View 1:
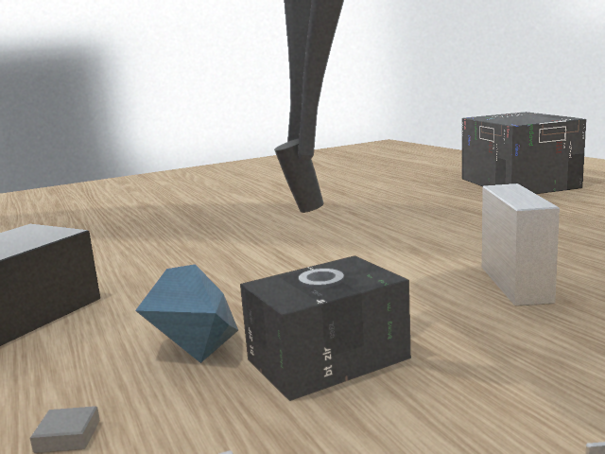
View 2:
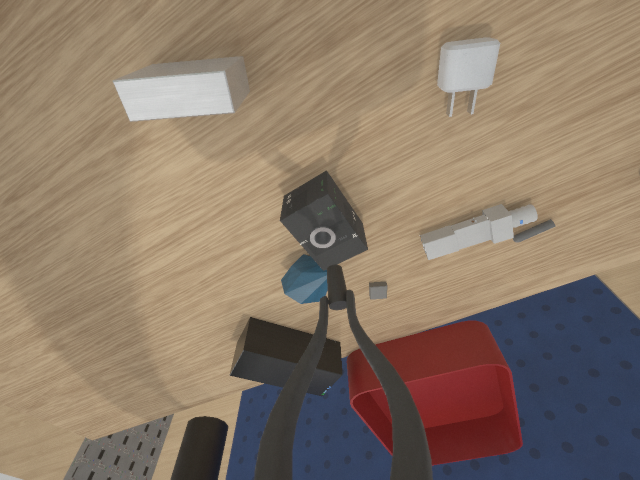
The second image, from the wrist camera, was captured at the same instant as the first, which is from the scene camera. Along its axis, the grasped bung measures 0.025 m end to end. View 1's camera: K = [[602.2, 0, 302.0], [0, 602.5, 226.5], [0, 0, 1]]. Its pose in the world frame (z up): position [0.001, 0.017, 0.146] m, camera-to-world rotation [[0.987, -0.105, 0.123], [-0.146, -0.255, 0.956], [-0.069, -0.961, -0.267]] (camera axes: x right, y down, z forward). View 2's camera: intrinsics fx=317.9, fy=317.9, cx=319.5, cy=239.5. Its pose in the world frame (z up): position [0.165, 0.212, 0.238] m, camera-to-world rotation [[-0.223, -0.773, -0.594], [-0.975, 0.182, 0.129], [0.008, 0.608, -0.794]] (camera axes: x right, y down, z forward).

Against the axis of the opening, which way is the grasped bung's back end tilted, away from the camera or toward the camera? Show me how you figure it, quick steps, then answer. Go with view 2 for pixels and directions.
If it were straight, the grasped bung would be seen about 43° from end-on
It's seen about 58° from end-on
Its back end leans 58 - 43 = 15° away from the camera, so its tip points toward the camera
So: away
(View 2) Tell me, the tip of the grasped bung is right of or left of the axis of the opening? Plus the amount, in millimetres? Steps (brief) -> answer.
Tip at [334, 268], opening at [322, 238]
Gap along the axis ≈ 29.9 mm
Pushed straight in, it lands at [332, 239]
Its miss has a component of 9.7 px right
Scale that way ≈ 1.45 px/mm
Offset = 9.7 / 1.45 = 6.7 mm
So: right, 6.7 mm
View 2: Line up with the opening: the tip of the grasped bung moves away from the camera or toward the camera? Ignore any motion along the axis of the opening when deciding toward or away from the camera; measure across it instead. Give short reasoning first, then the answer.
View 2: tip at [334, 268], opening at [322, 238]
View 1: tip at [311, 207], opening at [321, 276]
Let g be the gap along the axis, d the offset away from view 2's camera, and s the offset to the right in view 2
s ≈ 6.7 mm
In view 2 it looks 19.1 mm out along the axis: 0.6 g + 0.8 d - 0.02 s = 19.1
In view 1 it looks 25.7 mm out along the axis: 0.94 g + 0.01 d - 0.35 s = 25.7
Solving: g = 29.8 mm, d = 1.7 mm
So: toward
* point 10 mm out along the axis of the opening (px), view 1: [319, 252]
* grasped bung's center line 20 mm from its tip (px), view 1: [294, 157]
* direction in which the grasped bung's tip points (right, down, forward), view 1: [0.33, 0.89, 0.31]
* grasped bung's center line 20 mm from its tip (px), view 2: [338, 297]
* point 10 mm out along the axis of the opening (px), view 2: [322, 247]
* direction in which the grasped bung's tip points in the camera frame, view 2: [-0.08, -0.79, 0.61]
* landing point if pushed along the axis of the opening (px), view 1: [316, 282]
